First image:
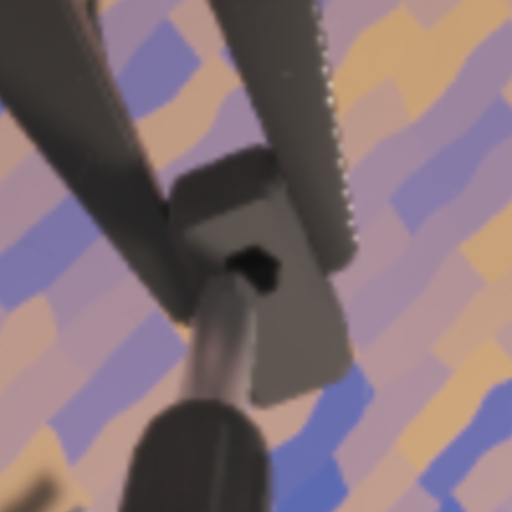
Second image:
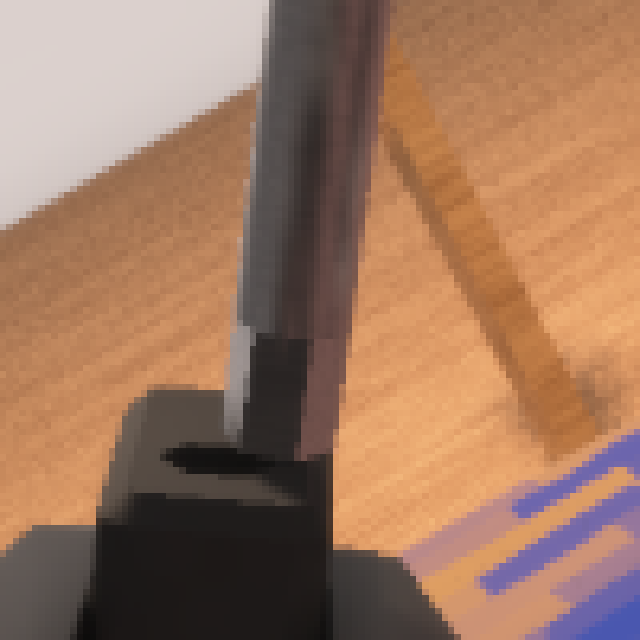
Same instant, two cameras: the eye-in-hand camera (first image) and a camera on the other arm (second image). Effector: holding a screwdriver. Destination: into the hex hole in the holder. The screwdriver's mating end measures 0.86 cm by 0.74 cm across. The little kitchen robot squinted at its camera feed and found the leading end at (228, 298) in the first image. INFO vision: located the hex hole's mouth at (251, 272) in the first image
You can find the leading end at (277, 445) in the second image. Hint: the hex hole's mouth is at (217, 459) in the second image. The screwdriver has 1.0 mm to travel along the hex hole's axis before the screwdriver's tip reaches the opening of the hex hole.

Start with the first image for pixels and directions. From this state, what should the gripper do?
Tilt the screwdriver's back end 4° to the right and 6° further from the camera, pivoting on its leading end. Turn it 10° anticlockwise, as seen from its back end. Move the screwdriver 0.34 cm to the right and 0.31 cm nearer to the camera. Then push it straight in.

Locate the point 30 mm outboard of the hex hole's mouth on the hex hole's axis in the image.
(260, 371)

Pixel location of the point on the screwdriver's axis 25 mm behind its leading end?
(218, 362)

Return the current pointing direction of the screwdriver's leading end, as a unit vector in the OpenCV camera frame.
[0.10, -0.43, 0.90]

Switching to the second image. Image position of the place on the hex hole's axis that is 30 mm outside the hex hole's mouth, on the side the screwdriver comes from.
(251, 46)

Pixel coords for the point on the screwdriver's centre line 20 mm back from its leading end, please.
(309, 184)

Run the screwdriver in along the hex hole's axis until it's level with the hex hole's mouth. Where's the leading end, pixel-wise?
(276, 457)

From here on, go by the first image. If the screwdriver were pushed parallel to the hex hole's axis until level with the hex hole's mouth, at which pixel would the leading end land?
(228, 295)
